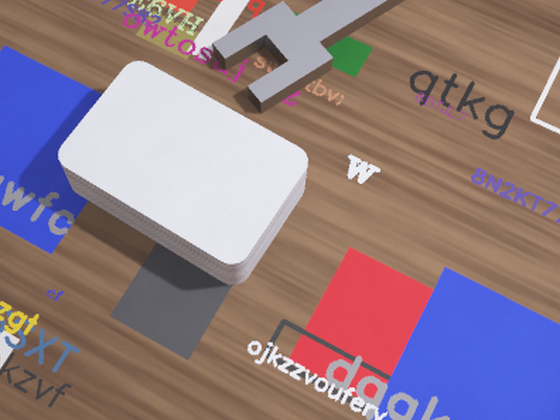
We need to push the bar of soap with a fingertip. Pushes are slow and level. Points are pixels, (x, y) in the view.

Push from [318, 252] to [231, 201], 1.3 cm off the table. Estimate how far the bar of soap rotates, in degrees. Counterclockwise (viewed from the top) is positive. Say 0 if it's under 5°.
0

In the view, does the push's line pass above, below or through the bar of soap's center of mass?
Through it

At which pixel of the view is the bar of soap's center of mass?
[185, 171]
